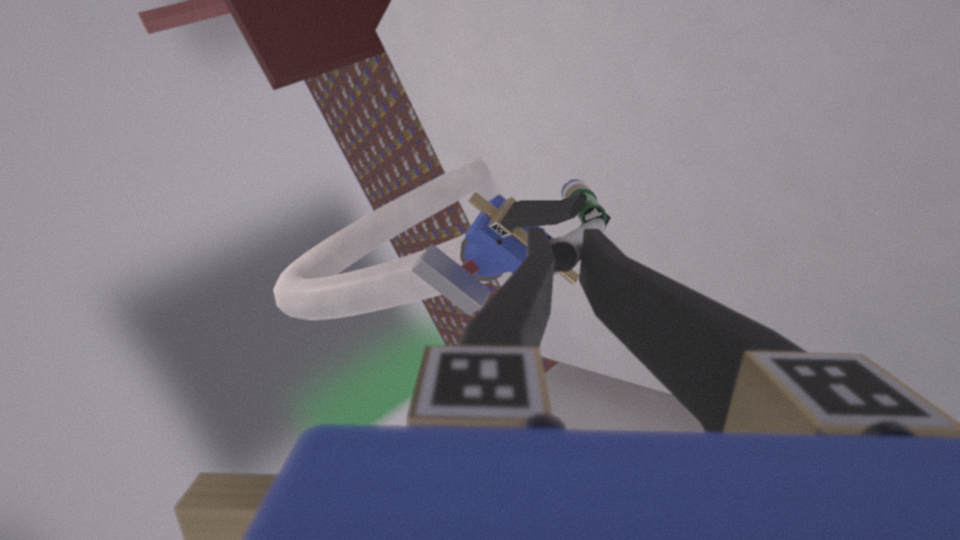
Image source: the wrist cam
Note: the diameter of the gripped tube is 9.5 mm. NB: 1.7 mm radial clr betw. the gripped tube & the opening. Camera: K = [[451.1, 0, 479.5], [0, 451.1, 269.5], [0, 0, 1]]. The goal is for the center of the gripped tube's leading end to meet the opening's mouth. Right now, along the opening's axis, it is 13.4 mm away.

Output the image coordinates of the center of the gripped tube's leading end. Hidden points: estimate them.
(596, 226)

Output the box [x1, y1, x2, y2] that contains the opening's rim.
[583, 206, 603, 226]

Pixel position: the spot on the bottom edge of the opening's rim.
(592, 226)

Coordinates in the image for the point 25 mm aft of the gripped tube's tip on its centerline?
(593, 228)

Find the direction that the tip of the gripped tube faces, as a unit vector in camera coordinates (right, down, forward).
[0.31, -0.15, 0.94]

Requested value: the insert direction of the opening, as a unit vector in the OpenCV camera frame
[0.02, -0.38, 0.92]

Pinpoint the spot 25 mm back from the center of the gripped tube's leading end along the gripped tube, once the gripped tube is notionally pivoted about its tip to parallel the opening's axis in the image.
(606, 239)

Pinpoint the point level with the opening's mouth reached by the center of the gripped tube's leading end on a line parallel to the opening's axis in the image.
(592, 219)

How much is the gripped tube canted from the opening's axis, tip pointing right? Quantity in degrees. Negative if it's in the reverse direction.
+17

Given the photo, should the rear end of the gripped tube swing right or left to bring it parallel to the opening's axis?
Right

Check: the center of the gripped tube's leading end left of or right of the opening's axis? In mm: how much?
1 mm left

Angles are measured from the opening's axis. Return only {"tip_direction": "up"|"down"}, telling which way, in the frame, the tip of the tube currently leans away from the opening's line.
{"tip_direction": "down"}

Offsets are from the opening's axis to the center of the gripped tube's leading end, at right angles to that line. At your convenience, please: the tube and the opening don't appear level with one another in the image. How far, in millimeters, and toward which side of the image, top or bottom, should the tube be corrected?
Toward the top, 2 mm

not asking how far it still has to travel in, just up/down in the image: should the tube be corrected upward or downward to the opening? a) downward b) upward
b
